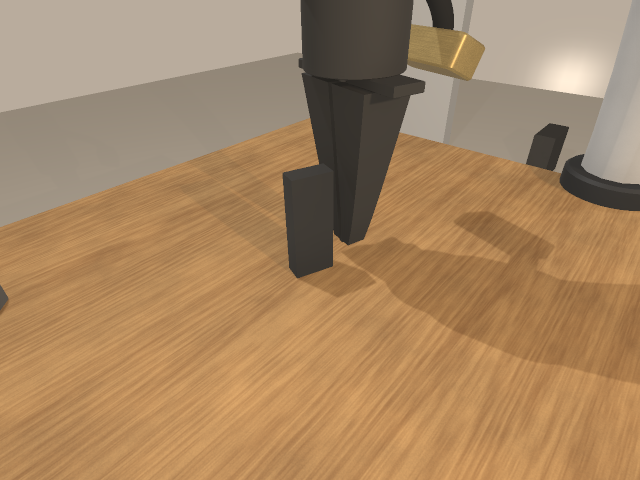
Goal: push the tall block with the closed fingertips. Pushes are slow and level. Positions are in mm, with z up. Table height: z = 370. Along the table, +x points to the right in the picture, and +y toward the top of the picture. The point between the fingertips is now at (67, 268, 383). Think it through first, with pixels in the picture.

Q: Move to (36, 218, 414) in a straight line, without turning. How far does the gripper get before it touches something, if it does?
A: Path of the gripper's tip: (348, 238) to (304, 242)
Height above the table: 13 mm to 44 mm
After 9 mm, a finger hits the tall block at (322, 163).
Answer: About 9 mm
